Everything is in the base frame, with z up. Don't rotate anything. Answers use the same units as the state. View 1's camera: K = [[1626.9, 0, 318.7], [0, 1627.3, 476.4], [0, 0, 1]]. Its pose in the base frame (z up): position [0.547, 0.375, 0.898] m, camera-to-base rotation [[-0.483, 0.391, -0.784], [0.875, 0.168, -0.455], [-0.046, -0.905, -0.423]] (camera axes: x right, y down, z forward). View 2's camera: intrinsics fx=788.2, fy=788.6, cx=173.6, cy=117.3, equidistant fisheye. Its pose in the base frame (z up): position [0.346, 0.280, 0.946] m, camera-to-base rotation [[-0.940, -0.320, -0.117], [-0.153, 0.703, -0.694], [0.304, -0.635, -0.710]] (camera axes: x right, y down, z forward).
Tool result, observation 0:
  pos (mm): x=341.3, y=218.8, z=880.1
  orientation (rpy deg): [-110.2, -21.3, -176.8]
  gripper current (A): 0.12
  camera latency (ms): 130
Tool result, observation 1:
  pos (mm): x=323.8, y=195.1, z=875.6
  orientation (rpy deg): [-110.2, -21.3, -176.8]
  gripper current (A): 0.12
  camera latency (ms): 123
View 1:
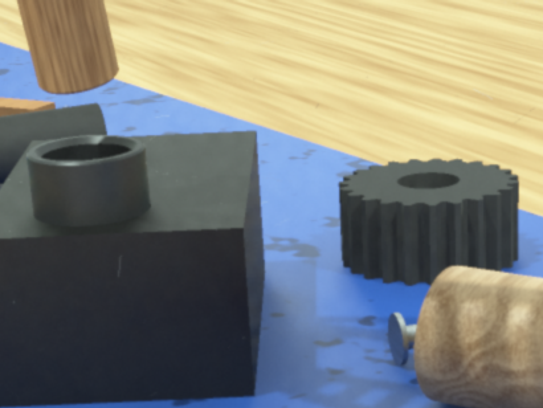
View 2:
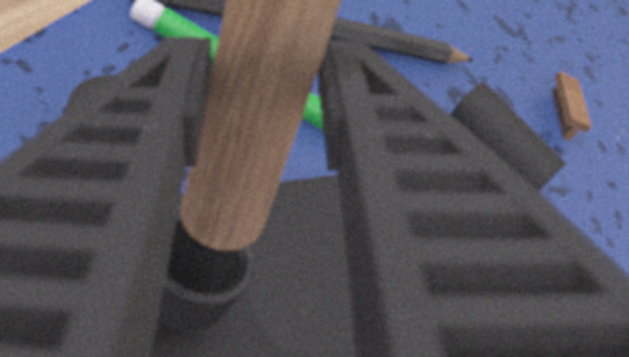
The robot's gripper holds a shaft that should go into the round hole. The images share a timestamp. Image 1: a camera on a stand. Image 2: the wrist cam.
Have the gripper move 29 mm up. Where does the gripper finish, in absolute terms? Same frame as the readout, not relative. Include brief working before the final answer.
Now at x=323.8, y=195.1, z=875.6
Move by x=0.0, y=0.0, z=29.0
x: 323.8 + 0.0 = 323.8
y: 195.1 + 0.0 = 195.1
z: 875.6 + 29.0 = 904.6
=> x=323.8, y=195.1, z=904.6
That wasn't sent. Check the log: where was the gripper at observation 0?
x=341.3, y=218.8, z=880.1
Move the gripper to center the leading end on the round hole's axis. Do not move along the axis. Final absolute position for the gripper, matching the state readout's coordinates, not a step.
x=323.3, y=194.5, z=875.6
